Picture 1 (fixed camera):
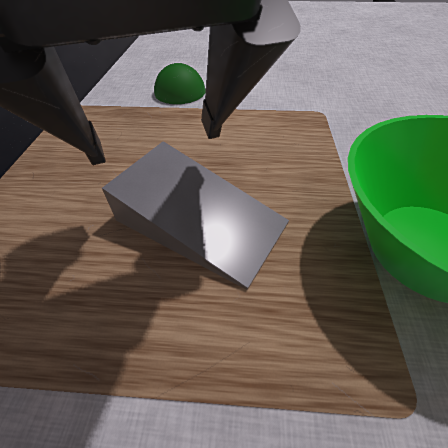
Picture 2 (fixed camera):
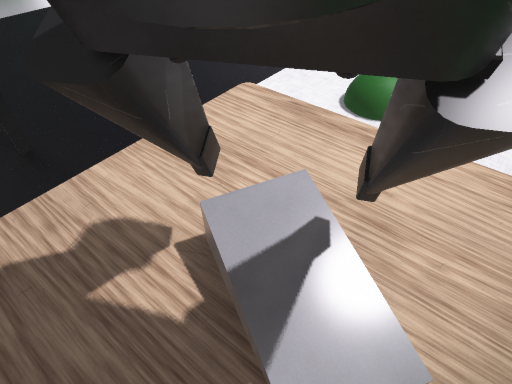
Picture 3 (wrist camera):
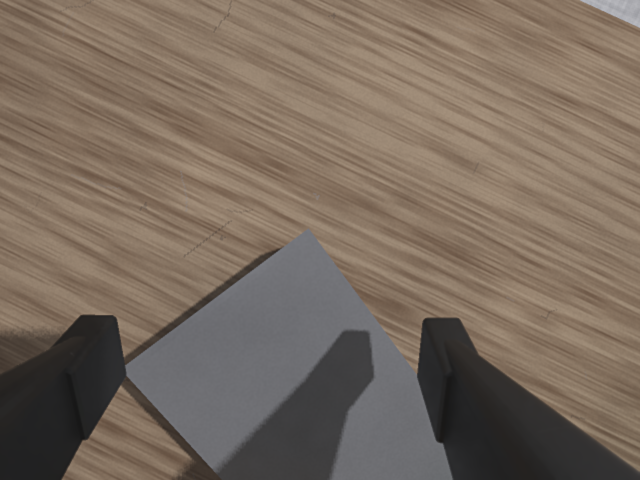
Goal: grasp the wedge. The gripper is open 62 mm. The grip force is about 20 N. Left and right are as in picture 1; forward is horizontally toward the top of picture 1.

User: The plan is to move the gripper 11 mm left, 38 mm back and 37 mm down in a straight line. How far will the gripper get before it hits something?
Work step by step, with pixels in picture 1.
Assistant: Path of the gripper's tip: [156, 139] to [139, 226]
Height above the table: 48 mm to 12 mm
After 42 mm, a finger hits the wedge at [195, 204].
Answer: About 42 mm
